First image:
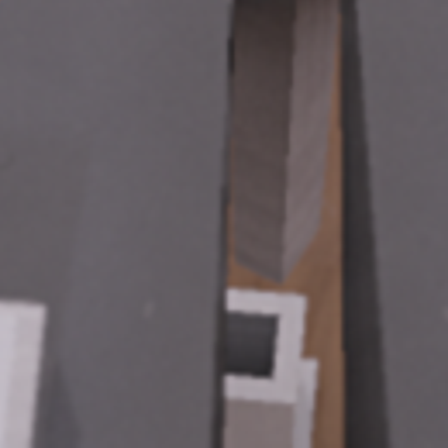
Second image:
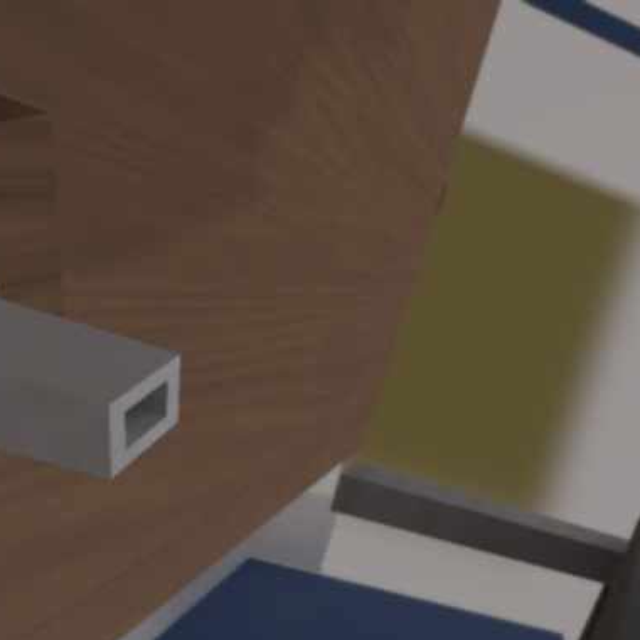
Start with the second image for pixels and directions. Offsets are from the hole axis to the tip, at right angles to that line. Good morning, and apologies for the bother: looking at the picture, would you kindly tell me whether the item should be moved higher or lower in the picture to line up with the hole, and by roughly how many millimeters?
Higher, by 1.8 mm

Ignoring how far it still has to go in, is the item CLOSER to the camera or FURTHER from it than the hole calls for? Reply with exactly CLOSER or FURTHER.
FURTHER

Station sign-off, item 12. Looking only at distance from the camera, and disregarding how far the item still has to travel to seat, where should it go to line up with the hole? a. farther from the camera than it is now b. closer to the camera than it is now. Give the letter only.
b
